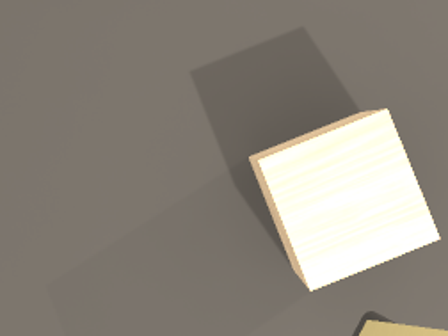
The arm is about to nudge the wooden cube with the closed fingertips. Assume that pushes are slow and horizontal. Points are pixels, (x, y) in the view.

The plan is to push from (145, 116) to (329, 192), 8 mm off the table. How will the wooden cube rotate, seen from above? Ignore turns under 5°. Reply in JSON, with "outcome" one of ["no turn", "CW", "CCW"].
{"outcome": "no turn"}
